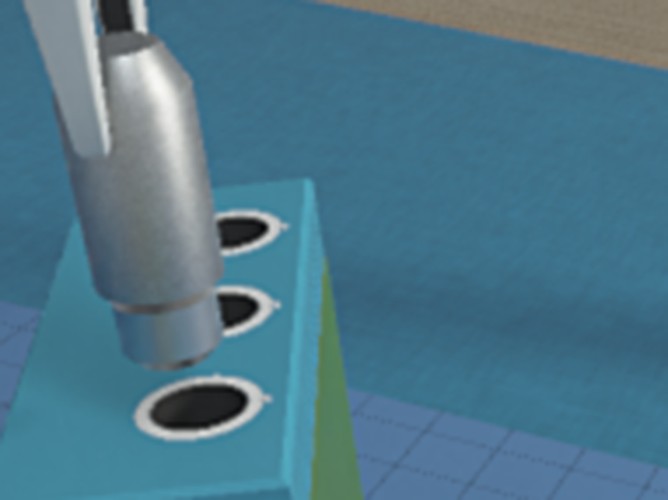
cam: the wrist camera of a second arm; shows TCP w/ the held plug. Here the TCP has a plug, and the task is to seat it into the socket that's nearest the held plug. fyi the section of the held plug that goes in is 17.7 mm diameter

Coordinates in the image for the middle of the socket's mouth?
(199, 407)

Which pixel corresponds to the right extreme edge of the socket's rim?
(249, 397)

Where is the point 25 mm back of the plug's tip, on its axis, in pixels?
(146, 214)

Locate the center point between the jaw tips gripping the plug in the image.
(116, 126)

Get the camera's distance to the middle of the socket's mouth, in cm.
32.9 cm

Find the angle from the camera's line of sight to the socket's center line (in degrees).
63

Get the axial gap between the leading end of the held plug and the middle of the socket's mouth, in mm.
11.9

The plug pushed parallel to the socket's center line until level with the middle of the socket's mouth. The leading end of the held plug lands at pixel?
(188, 416)

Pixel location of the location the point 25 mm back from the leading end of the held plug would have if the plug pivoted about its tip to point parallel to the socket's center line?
(145, 216)

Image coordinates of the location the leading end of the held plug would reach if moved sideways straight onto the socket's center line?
(186, 345)

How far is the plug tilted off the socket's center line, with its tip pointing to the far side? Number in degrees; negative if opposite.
-2
